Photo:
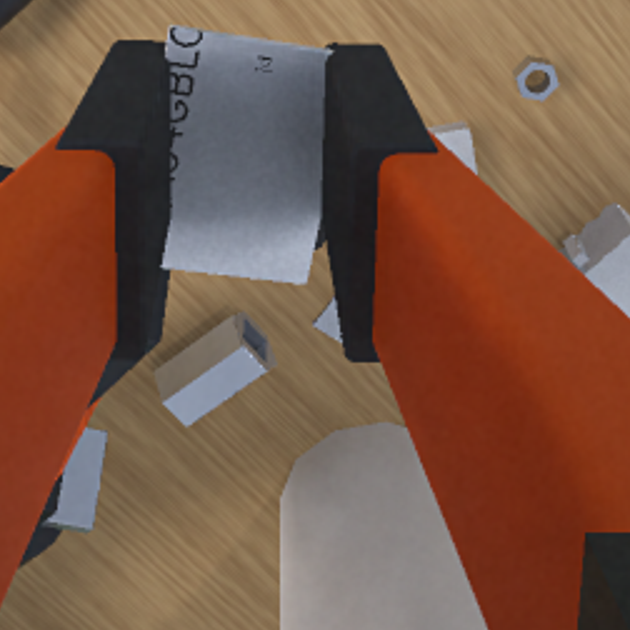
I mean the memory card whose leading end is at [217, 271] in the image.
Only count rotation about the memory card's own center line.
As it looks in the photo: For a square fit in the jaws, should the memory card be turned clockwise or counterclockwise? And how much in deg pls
8° clockwise
